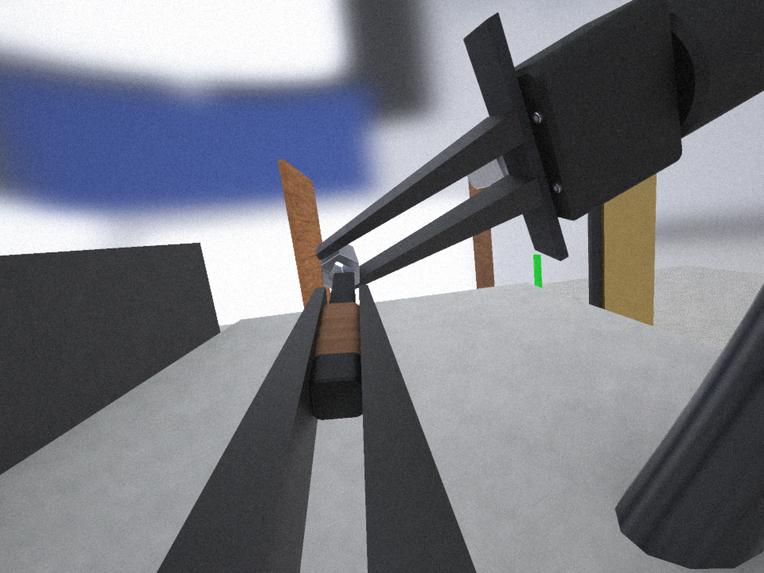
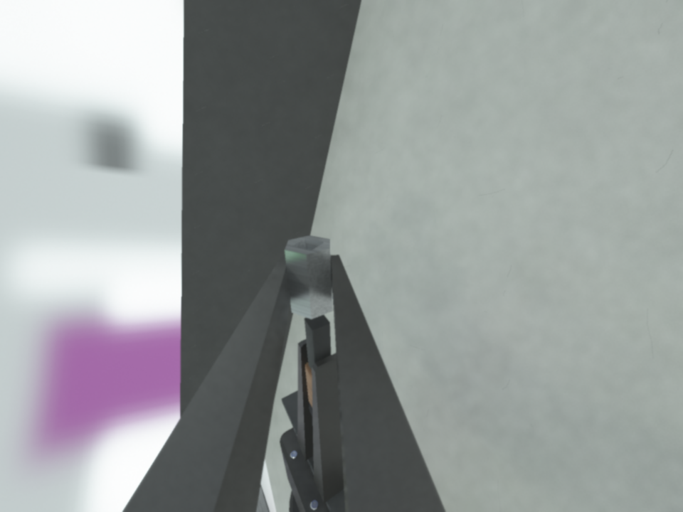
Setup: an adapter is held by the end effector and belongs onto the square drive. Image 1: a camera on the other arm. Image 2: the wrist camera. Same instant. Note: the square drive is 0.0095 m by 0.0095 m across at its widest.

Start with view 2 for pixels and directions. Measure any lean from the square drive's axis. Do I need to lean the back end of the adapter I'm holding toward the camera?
Yes.
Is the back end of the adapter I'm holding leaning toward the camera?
No.
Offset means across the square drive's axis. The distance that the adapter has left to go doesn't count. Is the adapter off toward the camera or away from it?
away
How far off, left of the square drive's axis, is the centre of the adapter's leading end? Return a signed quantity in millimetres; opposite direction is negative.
1
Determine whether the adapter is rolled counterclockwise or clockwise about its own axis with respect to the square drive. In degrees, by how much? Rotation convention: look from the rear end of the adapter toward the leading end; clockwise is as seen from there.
30.9° counterclockwise
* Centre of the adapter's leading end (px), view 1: [340, 274]
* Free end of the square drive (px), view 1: [344, 281]
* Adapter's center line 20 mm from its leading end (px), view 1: [338, 261]
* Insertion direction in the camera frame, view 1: [0.08, 0.42, -0.91]
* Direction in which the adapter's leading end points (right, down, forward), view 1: [0.17, 0.37, -0.91]
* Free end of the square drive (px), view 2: [317, 320]
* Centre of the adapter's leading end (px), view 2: [312, 305]
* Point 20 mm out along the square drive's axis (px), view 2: [314, 286]
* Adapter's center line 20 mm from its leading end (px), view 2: [310, 266]
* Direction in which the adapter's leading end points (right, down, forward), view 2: [0.02, 0.91, 0.42]
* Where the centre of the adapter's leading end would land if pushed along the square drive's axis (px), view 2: [313, 318]
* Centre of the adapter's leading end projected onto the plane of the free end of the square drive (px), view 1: [340, 280]
